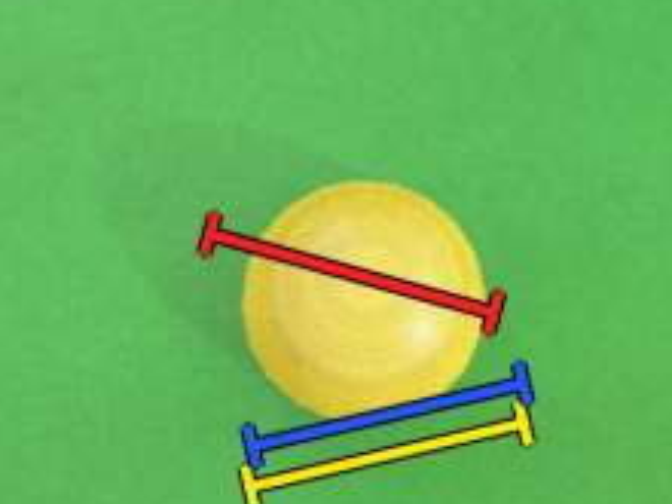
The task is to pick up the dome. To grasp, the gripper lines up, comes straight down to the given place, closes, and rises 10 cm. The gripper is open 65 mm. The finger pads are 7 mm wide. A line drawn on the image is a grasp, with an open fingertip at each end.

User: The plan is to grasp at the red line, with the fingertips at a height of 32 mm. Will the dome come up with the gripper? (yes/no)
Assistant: no
